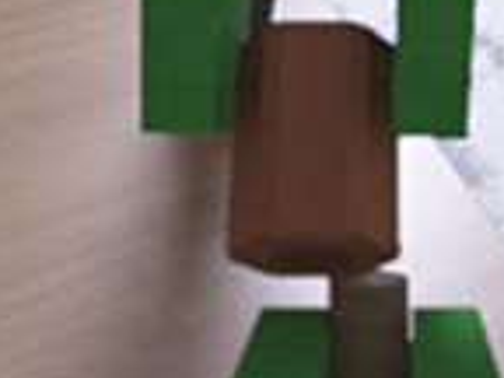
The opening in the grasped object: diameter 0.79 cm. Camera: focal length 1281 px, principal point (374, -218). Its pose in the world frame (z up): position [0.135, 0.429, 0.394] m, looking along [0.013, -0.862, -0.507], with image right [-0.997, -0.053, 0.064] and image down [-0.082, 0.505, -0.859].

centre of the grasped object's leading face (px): (313, 258)
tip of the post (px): (368, 278)
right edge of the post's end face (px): (408, 277)
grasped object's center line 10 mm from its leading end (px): (316, 147)
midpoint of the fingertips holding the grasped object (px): (313, 133)
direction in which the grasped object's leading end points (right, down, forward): [0.00, 0.82, -0.57]
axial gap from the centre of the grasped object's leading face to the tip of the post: 3 mm
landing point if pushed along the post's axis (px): (314, 296)
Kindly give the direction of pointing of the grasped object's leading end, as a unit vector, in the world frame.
[-0.08, 0.91, -0.41]
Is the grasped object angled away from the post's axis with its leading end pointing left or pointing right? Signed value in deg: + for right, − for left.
-1
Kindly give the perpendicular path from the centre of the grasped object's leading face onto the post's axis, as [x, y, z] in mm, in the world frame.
[-4.7, -5.4, -3.8]
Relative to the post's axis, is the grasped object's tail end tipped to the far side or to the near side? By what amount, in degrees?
26° to the far side
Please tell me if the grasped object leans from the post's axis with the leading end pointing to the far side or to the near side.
near side
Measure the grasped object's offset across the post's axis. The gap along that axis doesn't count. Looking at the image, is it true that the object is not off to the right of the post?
Yes
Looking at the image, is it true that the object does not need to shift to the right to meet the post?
No
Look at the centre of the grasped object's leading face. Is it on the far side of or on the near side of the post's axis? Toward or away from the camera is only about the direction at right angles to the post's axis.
near side
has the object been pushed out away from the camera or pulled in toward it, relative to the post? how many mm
pulled in toward the camera, 6 mm
